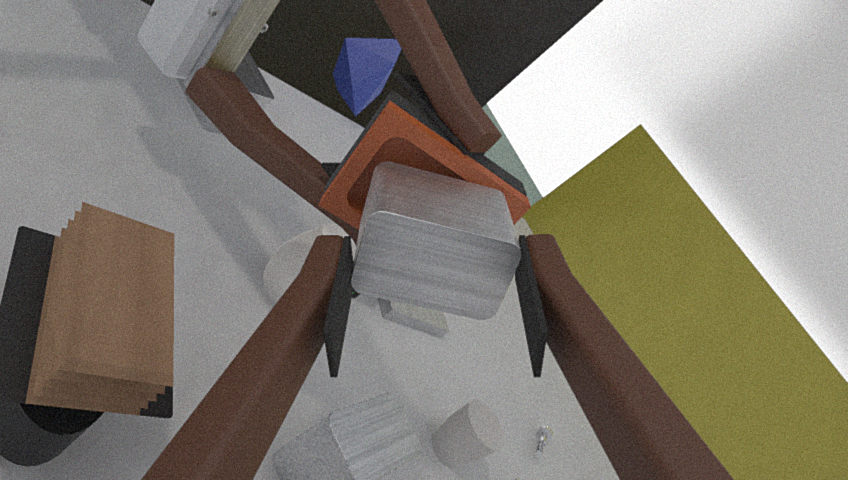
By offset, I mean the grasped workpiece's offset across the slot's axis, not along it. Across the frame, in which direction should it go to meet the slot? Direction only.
left
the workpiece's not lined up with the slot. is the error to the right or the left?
to the right
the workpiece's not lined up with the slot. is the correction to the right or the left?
to the left
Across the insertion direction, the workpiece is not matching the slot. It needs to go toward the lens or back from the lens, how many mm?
Toward the lens, 1.9 mm.
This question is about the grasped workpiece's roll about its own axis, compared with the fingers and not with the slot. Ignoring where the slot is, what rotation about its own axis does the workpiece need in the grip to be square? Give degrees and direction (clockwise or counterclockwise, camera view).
17° counterclockwise
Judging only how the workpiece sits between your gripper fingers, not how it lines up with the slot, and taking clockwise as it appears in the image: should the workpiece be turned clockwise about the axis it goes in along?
No
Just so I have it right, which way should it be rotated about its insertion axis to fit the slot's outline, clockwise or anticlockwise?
Clockwise
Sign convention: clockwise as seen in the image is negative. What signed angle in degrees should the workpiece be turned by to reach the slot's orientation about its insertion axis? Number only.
-20
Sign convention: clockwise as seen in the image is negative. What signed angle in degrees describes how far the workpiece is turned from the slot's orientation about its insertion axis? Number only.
20
